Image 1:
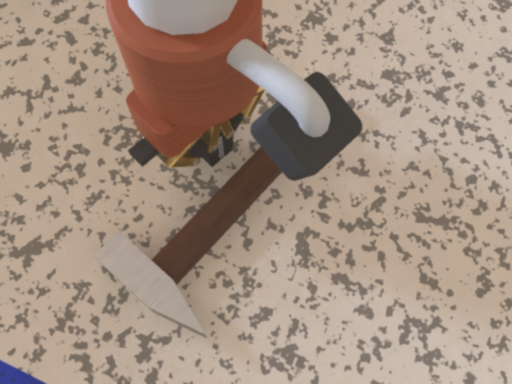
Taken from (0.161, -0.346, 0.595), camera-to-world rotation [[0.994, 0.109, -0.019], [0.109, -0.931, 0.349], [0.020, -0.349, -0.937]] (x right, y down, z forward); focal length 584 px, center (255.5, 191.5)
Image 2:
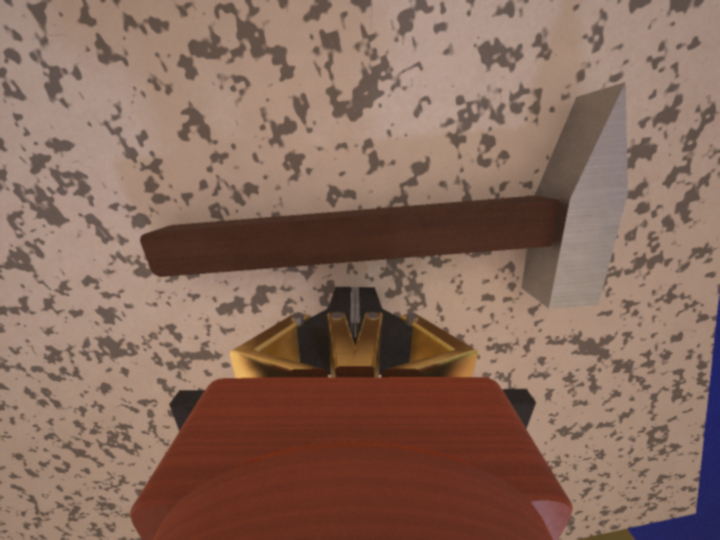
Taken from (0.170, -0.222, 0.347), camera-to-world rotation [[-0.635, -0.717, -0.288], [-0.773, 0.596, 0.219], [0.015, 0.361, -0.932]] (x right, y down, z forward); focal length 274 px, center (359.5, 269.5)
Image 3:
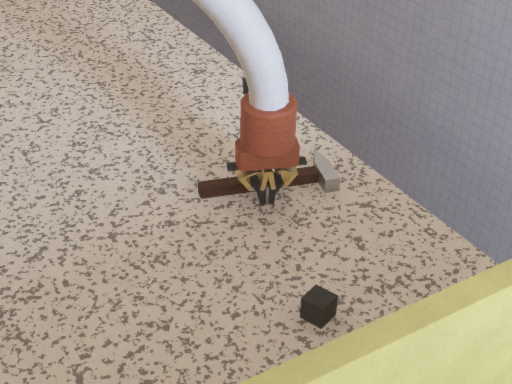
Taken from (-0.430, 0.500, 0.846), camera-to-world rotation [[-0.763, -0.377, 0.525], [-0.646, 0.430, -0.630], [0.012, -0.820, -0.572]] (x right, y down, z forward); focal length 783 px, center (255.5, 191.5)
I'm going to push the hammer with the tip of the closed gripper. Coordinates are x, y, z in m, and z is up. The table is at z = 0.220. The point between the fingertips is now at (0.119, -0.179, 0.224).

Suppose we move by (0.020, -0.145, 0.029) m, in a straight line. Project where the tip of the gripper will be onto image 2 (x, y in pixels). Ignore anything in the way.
(716, 8)

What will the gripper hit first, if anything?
The hammer
